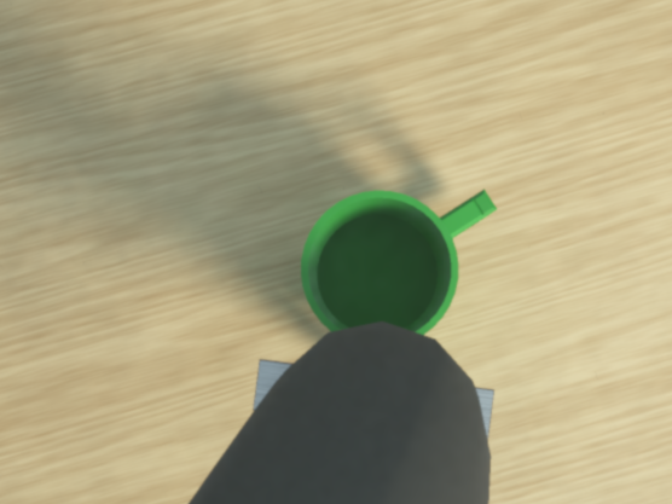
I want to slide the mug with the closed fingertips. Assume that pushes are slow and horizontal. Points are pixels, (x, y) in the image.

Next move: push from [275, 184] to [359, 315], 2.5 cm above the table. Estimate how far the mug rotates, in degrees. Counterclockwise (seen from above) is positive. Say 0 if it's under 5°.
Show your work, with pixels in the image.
In the image, it goes mostly down.
The center of mass is at [387, 266].
The push's line passes left of the center of mass.
Pushing down, left of the center of mass, turns it counterclockwise.
Answer: 55
